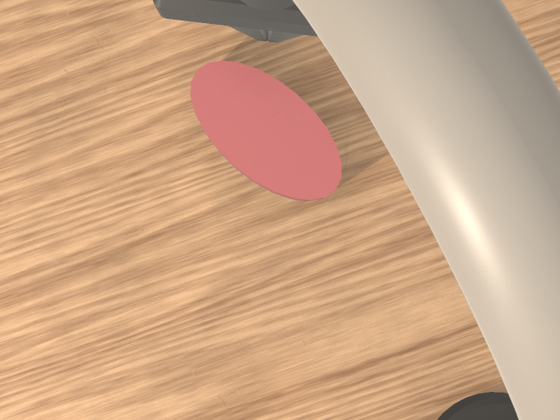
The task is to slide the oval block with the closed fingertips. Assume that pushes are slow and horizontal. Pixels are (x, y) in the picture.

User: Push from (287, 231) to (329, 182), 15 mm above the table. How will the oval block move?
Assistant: It slides, and turns counterclockwise by about 20° (seen from above).
